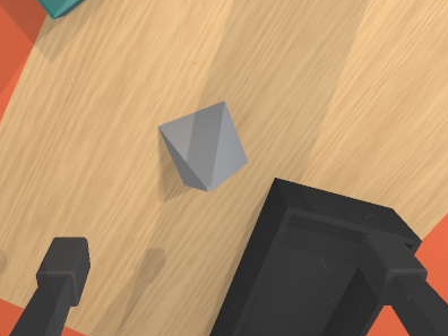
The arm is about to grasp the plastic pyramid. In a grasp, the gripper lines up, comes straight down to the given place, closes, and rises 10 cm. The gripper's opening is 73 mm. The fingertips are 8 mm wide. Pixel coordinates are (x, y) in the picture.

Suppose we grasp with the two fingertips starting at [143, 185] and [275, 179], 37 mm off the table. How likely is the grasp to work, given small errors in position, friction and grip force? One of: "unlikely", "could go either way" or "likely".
could go either way
